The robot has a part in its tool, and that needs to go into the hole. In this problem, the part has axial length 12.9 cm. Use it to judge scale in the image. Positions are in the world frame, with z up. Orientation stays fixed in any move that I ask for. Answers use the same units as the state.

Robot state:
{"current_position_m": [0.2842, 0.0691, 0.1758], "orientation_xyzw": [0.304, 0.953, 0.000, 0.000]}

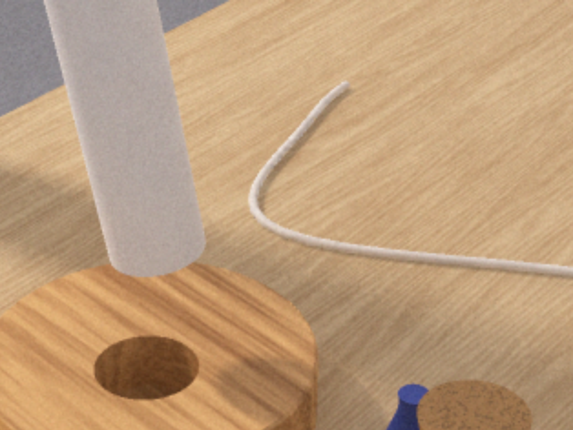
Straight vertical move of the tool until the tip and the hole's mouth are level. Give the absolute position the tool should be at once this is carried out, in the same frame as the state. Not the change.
[0.2842, 0.0691, 0.1355]

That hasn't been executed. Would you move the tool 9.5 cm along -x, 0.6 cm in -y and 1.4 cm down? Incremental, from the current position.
[-0.0950, -0.0060, -0.0140]
